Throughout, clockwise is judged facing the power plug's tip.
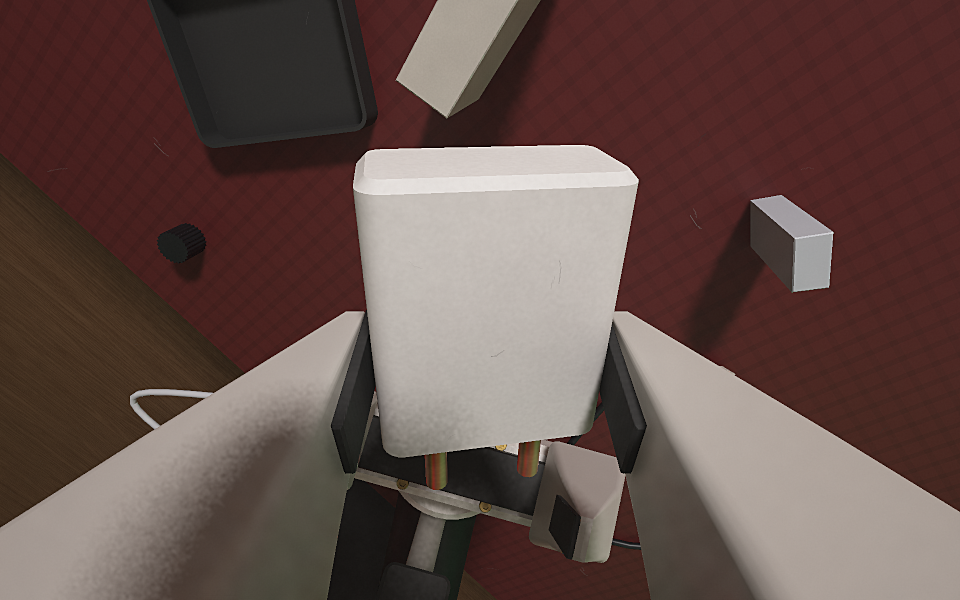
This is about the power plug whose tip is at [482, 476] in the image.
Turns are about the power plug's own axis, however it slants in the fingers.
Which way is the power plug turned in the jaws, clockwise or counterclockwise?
clockwise
